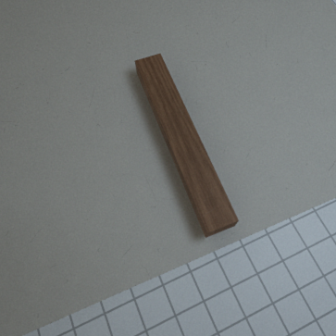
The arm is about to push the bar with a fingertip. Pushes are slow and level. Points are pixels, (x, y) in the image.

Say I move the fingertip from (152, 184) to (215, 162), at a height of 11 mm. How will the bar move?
It slides, and turns counterclockwise by about 25° (seen from above).
